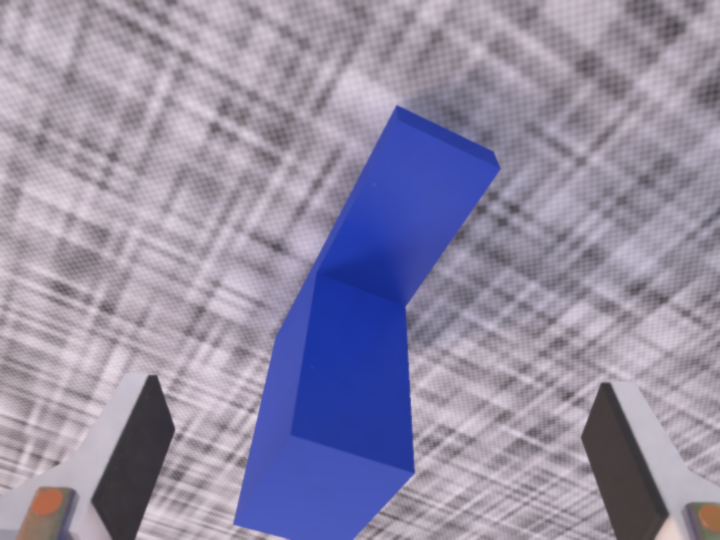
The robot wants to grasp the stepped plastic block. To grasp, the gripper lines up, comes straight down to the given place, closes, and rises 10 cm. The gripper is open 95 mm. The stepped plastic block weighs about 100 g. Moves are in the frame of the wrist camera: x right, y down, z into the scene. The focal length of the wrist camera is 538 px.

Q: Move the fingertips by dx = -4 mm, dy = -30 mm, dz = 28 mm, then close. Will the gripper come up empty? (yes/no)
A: yes

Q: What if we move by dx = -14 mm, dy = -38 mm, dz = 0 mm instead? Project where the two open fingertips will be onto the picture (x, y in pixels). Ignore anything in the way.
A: [106, 235] and [526, 238]

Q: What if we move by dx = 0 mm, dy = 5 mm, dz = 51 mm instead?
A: [224, 377] and [520, 382]

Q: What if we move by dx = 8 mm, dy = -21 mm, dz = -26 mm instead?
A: [158, 321] and [696, 328]

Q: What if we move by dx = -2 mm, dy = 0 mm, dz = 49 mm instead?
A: [217, 364] and [516, 369]

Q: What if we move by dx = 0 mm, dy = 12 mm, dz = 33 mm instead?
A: [208, 414] and [539, 420]

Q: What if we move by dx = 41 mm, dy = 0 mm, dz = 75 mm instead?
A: [353, 352] and [615, 356]

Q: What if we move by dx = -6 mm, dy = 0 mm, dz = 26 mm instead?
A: [180, 379] and [527, 384]
